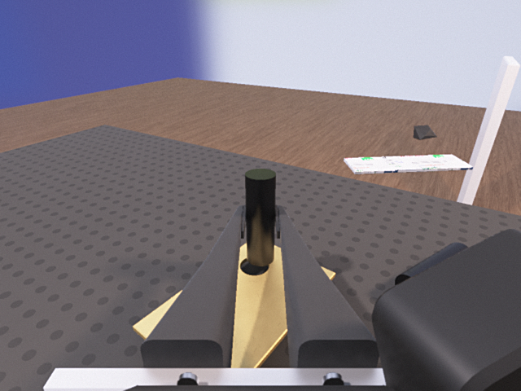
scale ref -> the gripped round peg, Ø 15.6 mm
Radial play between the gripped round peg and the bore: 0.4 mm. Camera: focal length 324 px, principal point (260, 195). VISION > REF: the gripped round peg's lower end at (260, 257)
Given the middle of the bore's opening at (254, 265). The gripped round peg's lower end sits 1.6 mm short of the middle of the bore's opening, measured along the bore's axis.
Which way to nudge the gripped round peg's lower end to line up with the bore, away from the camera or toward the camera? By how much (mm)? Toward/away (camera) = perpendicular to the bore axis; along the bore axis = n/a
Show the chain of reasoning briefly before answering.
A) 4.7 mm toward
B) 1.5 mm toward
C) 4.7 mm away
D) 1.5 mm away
Lower end at (260, 257), bore at (254, 265)
Gap along the axis ≈ 1.6 mm
Pushed straight in, it lands at (260, 260)
Its miss has a component of 5.5 px away from the camera
Scale that way ≈ 1.16 px/mm
Offset = 5.5 / 1.16 = 4.7 mm
So: A
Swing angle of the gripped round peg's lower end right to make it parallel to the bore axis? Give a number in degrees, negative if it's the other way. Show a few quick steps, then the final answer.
Lower end at (260, 257)
50 mm back along its center line: (260, 175)
If it were straight, that would be at (260, 177)
The difference has a component of 0.4 px right
At about 2.01 px/mm, that's 0.4 / 2.01 = 0.2 mm
Its rear end leans asin(0.2 / 50) = 0° that way
So: 0
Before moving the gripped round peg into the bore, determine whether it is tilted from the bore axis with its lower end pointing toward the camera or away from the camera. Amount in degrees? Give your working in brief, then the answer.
Lower end at (260, 257)
50 mm back along its center line: (260, 175)
If it were straight, that would be at (260, 177)
The difference has a component of 2.2 px away from the camera
At about 0.84 px/mm, that's 2.2 / 0.84 = 2.6 mm
Its rear end leans asin(2.6 / 50) = 3° that way, so its lower end points toward the camera
So: Toward, 3°
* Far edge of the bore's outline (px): (254, 256)
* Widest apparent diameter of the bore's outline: 29 px
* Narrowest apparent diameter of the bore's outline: 19 px
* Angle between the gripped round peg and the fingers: 90°
